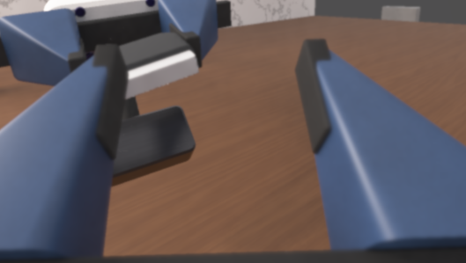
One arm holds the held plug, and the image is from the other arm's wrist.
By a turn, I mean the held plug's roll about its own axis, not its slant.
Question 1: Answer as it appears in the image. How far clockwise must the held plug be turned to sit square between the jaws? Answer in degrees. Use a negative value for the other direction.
8

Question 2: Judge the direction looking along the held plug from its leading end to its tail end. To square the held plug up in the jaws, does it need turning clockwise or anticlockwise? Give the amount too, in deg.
Clockwise, 8°

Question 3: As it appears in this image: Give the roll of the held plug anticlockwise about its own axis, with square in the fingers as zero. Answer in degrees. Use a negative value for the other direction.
8

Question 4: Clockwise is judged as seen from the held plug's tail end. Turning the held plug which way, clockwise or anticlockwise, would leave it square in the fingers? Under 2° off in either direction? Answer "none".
Anticlockwise
